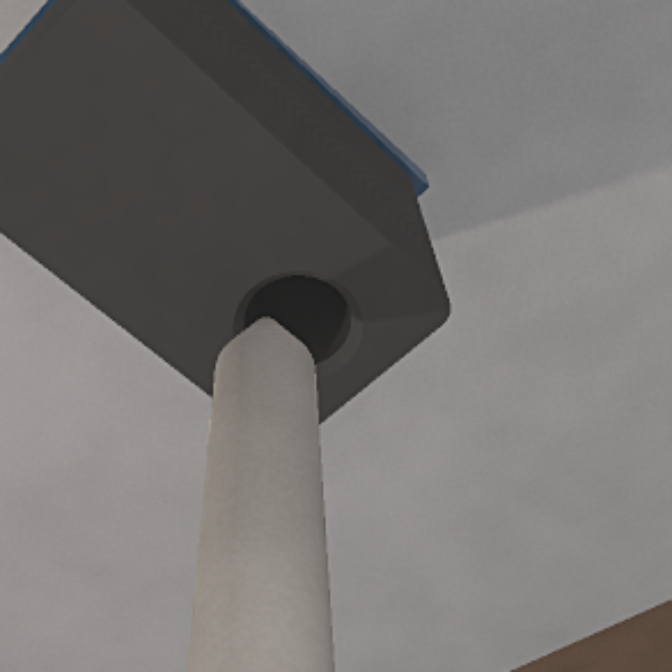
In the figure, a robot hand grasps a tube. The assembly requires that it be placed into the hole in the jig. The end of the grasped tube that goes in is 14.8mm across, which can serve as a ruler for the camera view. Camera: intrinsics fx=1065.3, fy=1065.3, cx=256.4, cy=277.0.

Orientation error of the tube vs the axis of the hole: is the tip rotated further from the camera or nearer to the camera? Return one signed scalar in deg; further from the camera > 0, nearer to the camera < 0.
2
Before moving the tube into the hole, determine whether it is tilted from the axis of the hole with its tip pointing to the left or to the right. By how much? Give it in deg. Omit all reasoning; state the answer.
1° right
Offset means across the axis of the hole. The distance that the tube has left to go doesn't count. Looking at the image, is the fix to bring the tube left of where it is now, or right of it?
The fix is to bring it right.
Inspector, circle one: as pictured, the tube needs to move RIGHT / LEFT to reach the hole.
Right
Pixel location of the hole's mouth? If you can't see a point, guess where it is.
(297,328)
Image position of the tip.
(266,327)
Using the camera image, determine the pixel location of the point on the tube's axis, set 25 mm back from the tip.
(264,418)
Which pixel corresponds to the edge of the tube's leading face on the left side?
(254,327)
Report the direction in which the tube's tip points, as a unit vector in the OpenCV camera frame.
[0.01, -0.46, 0.89]
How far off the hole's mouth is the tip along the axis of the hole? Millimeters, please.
0 mm
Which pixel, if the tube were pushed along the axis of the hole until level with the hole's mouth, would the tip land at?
(266,326)
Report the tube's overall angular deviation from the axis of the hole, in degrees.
2
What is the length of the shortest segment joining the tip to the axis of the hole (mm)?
5
